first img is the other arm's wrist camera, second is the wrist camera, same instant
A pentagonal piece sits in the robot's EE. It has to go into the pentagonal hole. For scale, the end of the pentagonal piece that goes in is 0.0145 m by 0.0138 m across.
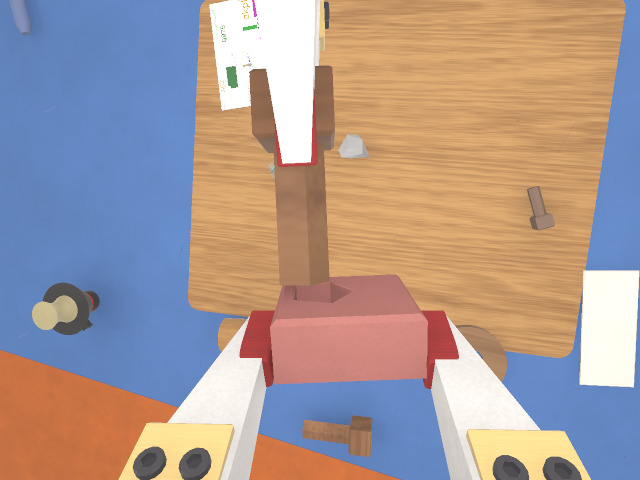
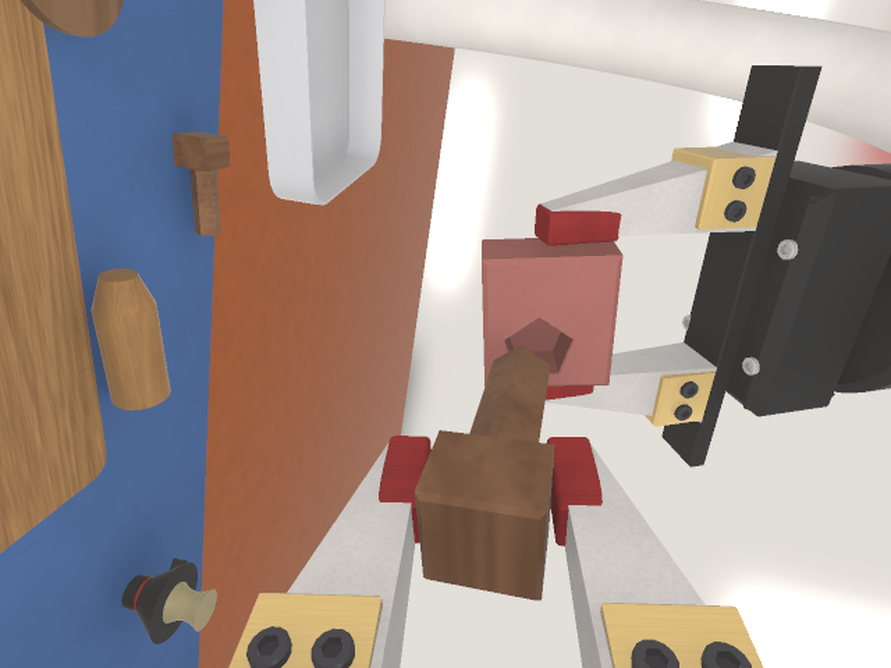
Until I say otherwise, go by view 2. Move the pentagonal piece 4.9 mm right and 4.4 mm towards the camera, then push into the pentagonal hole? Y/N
No. Swing the pentagonal piece's rear end 10 degrees right, pivoting on its tip. Then make that move, and guide it straight in.
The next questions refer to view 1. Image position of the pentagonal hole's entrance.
(320, 291)
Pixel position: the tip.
(303, 282)
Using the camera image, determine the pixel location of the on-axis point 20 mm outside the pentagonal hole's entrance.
(317, 220)
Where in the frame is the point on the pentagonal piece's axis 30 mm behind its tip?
(298, 177)
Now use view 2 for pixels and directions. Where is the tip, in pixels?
(521, 370)
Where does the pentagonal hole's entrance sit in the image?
(538, 350)
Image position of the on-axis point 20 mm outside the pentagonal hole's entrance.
(546, 395)
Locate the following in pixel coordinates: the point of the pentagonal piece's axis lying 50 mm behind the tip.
(486, 518)
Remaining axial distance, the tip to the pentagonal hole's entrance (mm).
1.5 mm
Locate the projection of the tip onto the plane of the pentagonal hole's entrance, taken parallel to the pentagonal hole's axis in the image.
(521, 367)
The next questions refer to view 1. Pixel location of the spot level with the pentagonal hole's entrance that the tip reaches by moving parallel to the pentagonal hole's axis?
(303, 287)
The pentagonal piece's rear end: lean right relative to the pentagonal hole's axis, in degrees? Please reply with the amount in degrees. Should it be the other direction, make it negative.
0
